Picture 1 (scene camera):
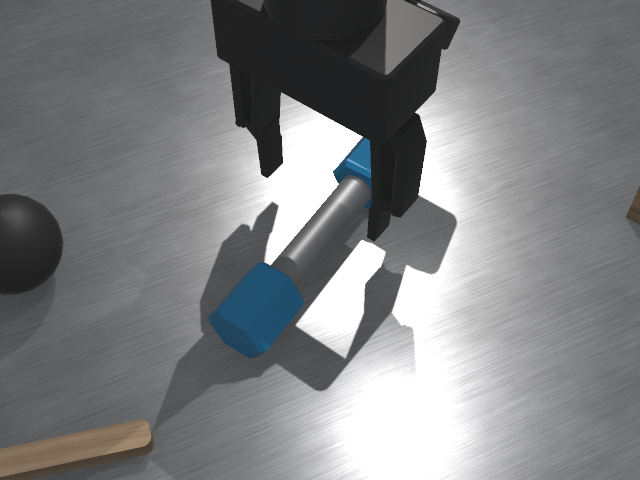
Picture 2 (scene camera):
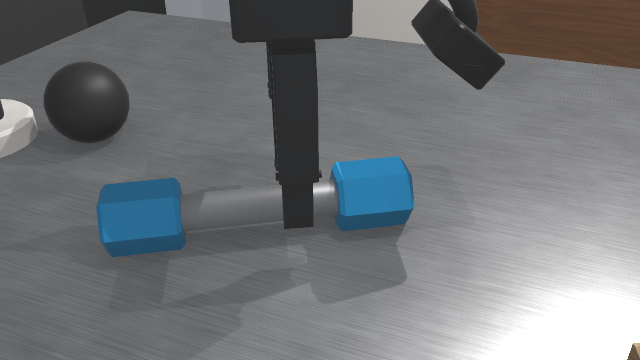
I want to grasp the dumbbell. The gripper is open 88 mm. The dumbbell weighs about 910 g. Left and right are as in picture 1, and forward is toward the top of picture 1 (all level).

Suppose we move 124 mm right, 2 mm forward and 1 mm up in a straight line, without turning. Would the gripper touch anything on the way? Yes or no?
Yes
